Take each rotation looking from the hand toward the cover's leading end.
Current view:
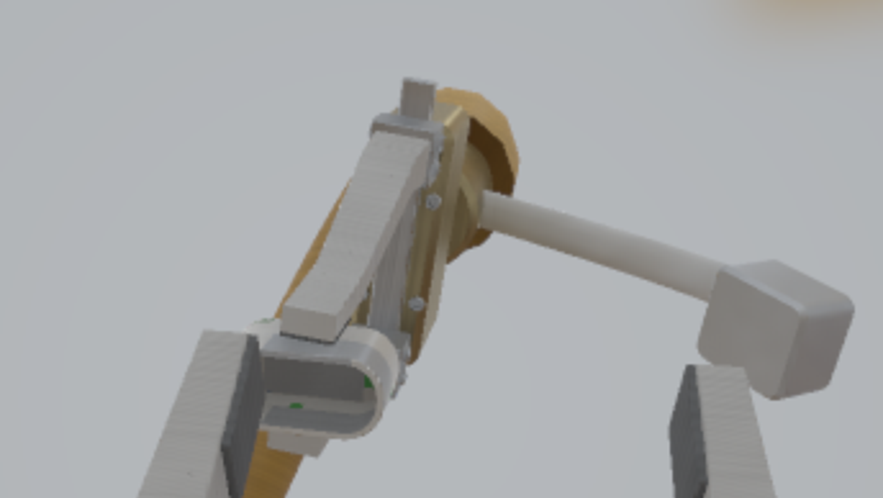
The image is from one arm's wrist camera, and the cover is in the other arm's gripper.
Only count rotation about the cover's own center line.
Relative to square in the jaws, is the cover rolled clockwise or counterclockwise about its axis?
Clockwise
